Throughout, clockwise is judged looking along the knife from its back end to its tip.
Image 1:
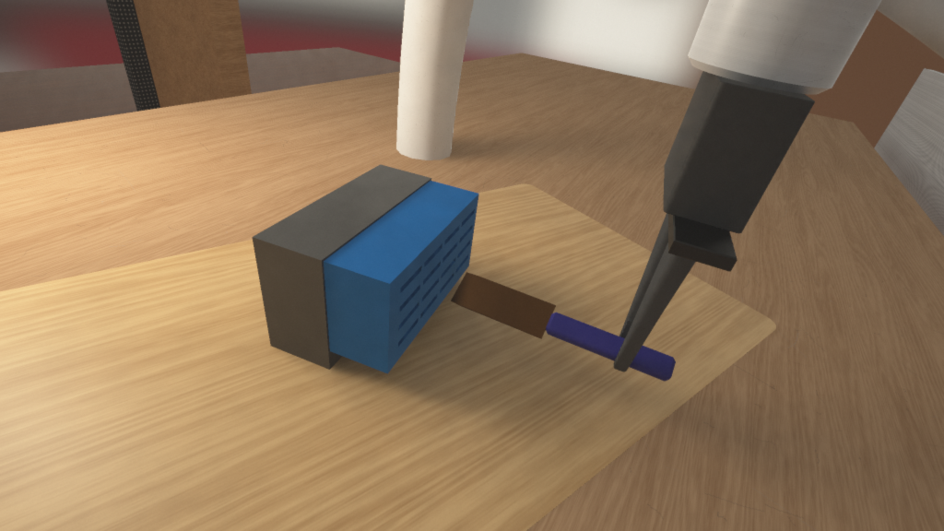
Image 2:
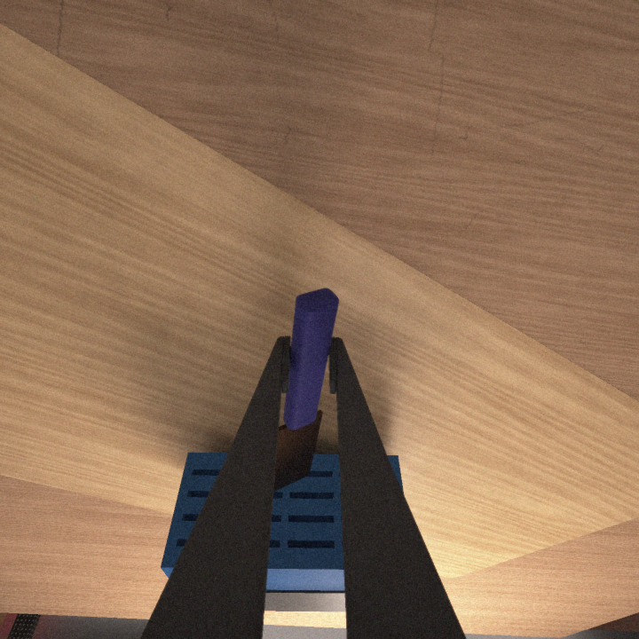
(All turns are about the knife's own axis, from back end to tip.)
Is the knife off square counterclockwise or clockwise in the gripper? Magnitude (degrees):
29° counterclockwise
